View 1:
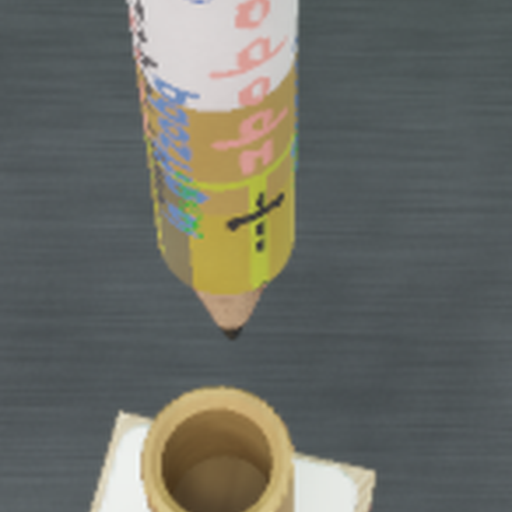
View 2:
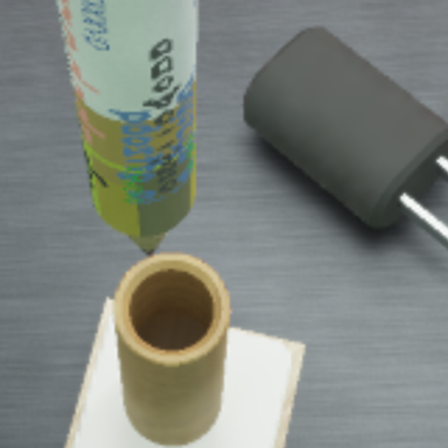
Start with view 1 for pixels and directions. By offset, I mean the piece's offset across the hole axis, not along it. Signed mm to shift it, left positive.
4.0 mm
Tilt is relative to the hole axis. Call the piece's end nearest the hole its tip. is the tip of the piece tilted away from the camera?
no
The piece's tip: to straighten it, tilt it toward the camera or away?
Away, by 3°.
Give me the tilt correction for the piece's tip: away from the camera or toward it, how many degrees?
Away from the camera, 3°
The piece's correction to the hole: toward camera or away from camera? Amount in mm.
Toward camera, 4.0 mm.
